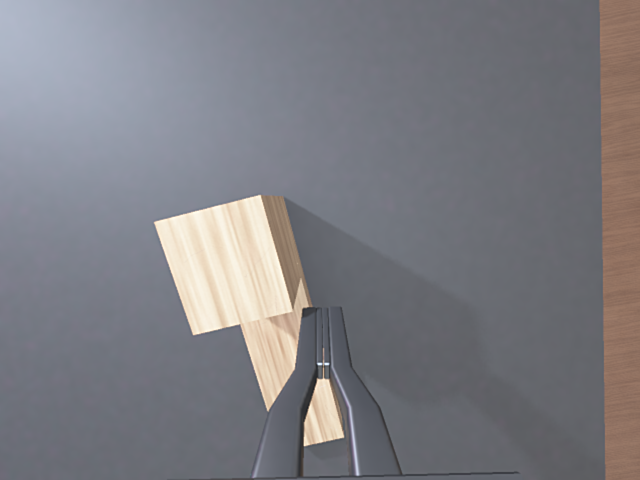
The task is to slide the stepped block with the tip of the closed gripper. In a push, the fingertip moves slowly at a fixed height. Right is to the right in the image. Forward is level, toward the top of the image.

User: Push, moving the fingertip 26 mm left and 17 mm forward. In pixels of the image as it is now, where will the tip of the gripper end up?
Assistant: (266, 281)

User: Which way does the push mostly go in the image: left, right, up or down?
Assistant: left

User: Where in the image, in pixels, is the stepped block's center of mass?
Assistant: (265, 298)

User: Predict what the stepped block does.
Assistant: It slides, and turns counterclockwise by about 15° (seen from above).

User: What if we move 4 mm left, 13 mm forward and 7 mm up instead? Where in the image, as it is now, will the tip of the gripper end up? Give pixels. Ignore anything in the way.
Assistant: (314, 294)

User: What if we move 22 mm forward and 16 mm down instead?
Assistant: (321, 262)
